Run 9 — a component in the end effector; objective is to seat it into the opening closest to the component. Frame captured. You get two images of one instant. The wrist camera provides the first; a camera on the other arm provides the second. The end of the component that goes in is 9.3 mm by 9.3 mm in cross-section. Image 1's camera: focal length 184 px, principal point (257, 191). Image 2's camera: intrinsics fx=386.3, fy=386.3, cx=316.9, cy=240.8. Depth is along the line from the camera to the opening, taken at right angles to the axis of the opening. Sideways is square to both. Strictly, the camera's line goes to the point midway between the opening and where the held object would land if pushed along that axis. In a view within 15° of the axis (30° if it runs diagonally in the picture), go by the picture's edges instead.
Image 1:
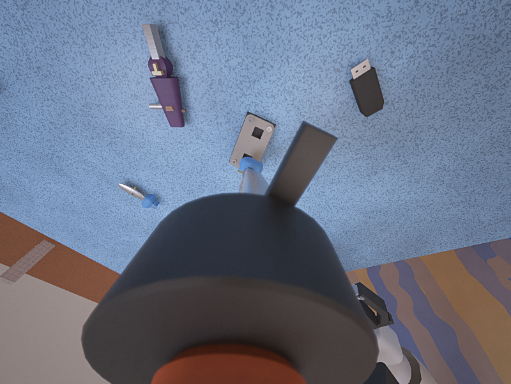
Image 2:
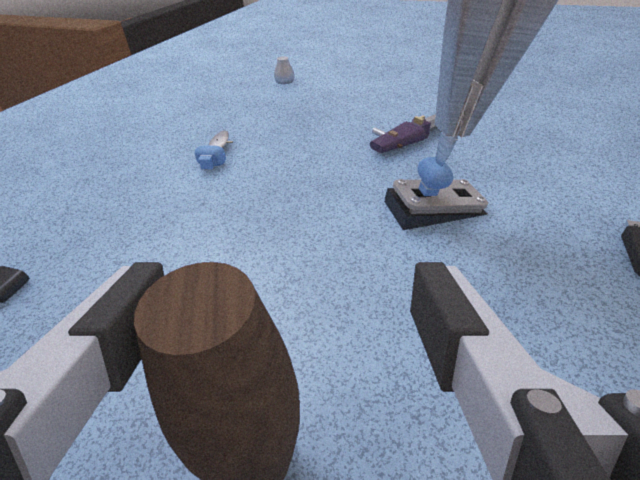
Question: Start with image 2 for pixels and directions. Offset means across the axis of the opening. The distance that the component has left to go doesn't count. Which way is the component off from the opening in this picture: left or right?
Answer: right
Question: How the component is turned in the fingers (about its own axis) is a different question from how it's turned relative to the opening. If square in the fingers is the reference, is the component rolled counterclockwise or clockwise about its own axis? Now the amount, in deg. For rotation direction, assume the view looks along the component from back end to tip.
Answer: Hard to tell from this view: probably between 6.0° clockwise and 24.0° counterclockwise. A closer look or another angle would help.
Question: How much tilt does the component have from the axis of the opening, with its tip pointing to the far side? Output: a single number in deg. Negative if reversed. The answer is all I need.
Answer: 0.0
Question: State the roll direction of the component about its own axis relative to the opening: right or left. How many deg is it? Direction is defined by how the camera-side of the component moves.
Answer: Can't tell exactly from this view: probably between 15.0° left and 15.0° right. I'd look again from closer, or from another side.
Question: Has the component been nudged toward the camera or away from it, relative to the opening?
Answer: Toward it
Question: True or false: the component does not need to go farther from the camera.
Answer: False
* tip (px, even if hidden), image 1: (251, 162)
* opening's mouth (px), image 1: (246, 158)
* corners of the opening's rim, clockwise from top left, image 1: (244, 153), (252, 156), (249, 164), (240, 161)
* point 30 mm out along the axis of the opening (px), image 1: (244, 168)
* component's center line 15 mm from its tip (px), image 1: (251, 166)
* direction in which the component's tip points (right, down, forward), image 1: [0.01, -0.48, 0.88]
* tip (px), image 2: (427, 192)
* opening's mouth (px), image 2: (421, 192)
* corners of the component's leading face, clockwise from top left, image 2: (418, 188), (430, 188), (436, 195), (424, 196)
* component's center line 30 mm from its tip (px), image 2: (443, 149)
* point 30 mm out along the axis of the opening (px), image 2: (436, 151)
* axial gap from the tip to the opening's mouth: 4.5 mm
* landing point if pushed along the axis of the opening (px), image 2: (425, 198)
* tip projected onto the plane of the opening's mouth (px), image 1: (251, 160)
